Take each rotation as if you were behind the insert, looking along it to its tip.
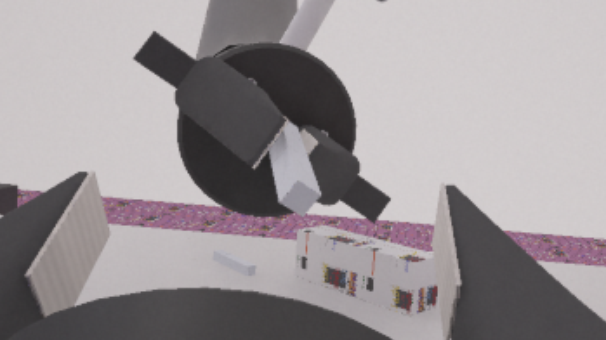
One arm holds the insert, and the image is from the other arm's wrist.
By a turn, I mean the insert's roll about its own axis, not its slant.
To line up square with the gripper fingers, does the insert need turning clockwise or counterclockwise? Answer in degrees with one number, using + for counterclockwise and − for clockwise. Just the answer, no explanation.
-1

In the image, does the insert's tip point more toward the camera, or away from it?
toward
